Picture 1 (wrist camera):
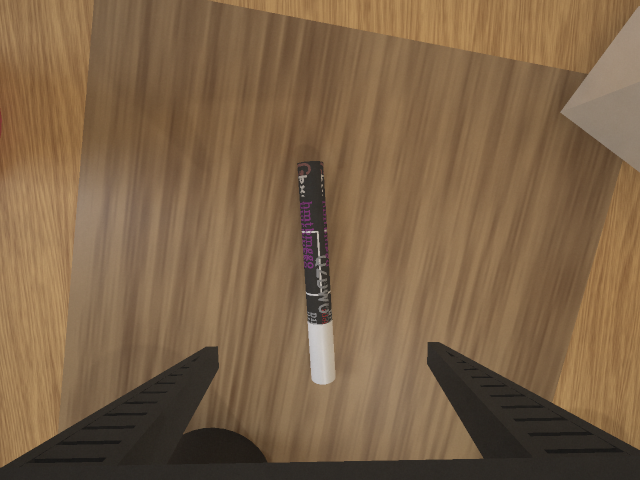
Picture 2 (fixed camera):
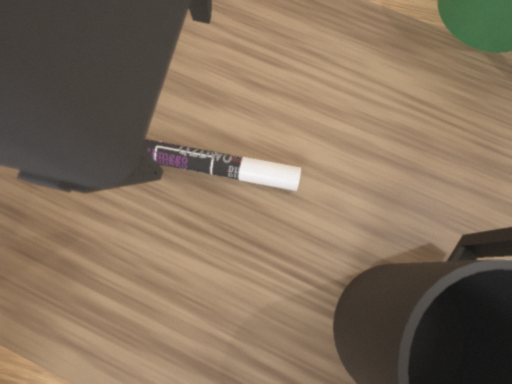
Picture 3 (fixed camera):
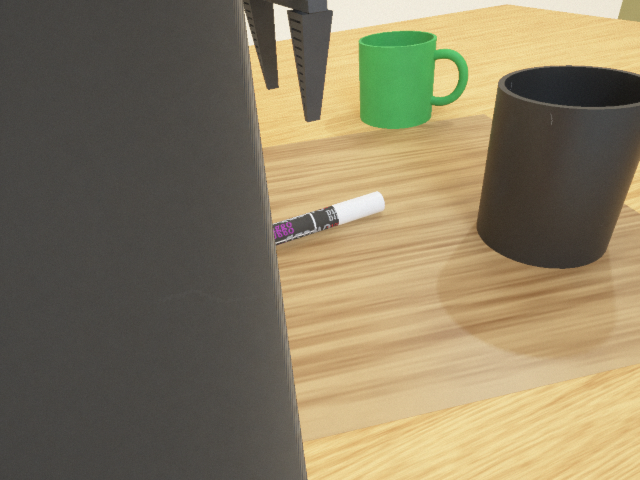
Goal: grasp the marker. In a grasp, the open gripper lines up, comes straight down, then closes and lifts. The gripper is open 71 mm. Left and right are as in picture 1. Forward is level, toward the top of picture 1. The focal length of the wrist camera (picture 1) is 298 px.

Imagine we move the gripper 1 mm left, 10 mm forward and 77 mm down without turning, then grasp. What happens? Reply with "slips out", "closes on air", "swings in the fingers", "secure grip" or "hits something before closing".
closes on air

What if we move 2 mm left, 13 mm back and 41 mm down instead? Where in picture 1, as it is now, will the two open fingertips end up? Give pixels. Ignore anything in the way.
(243, 340) and (390, 337)

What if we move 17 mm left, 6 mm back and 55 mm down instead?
(222, 314) and (357, 312)
